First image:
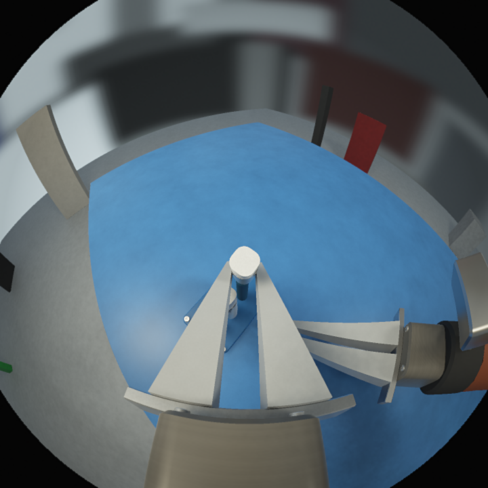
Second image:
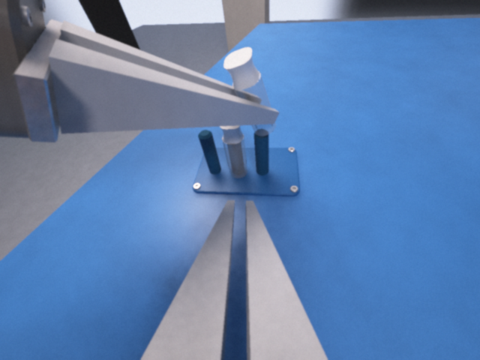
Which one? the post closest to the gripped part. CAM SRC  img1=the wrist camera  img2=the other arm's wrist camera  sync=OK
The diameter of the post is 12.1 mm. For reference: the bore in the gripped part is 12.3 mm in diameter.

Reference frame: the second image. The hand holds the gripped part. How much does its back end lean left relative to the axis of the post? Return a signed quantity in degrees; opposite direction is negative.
15
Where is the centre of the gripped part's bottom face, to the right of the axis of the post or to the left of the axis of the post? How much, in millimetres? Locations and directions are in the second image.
3 mm right
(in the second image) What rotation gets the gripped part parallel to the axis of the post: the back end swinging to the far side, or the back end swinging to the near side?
far side
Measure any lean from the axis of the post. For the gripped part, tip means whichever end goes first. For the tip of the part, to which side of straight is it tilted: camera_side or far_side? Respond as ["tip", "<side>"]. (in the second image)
["tip", "far_side"]
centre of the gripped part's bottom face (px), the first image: (243, 274)
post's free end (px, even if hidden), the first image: (242, 279)
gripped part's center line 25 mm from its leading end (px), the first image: (244, 270)
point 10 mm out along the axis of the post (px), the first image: (242, 274)
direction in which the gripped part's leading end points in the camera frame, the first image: [-0.01, 0.32, 0.95]
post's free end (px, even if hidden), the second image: (261, 131)
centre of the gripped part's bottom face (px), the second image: (264, 127)
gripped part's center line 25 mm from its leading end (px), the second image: (255, 102)
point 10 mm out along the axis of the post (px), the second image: (260, 120)
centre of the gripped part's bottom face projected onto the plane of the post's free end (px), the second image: (264, 131)
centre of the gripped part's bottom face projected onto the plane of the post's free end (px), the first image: (243, 276)
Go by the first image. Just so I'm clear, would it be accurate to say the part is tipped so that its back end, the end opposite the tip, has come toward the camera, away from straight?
Yes
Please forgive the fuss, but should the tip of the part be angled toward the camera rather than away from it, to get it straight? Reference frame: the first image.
Yes
